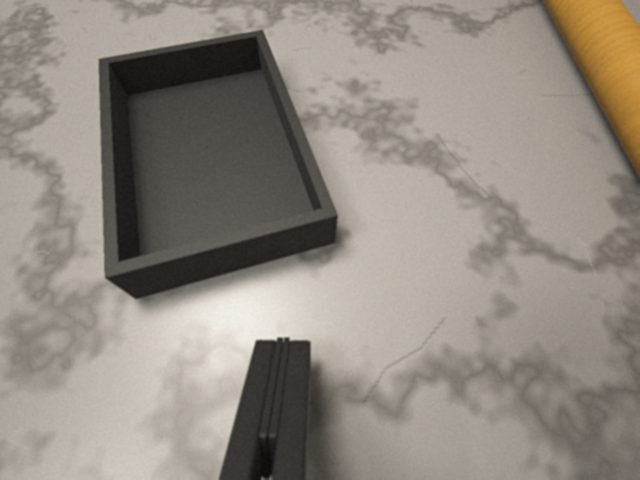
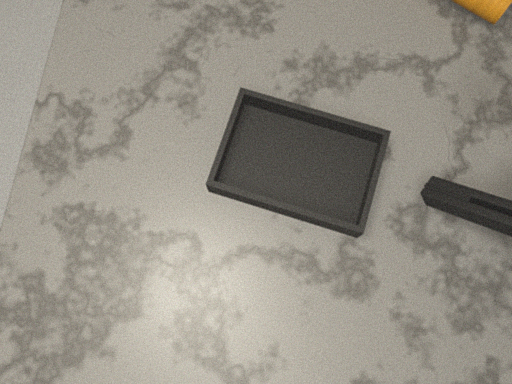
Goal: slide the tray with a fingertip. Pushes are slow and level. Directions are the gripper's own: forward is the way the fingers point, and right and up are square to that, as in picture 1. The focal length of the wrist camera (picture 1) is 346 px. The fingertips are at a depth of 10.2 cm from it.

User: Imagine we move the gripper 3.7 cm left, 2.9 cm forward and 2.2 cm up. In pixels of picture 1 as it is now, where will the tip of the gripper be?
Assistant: (185, 242)

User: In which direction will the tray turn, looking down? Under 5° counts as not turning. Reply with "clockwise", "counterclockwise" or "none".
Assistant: clockwise
